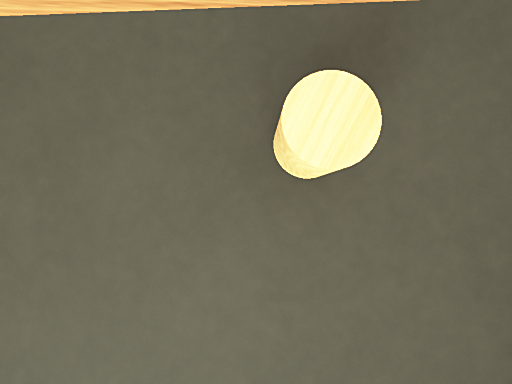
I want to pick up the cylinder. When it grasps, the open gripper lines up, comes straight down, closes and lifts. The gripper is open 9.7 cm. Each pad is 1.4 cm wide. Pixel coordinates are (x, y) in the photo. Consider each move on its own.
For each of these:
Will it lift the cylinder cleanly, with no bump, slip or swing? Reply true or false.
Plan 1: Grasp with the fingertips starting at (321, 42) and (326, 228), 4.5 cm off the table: true
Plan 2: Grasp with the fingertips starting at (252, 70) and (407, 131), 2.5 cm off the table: false
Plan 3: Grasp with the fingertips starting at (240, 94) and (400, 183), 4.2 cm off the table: true
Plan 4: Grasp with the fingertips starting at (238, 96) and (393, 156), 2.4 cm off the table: true
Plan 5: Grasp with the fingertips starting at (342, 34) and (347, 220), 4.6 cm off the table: true
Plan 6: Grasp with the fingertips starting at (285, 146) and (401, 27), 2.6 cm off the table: false
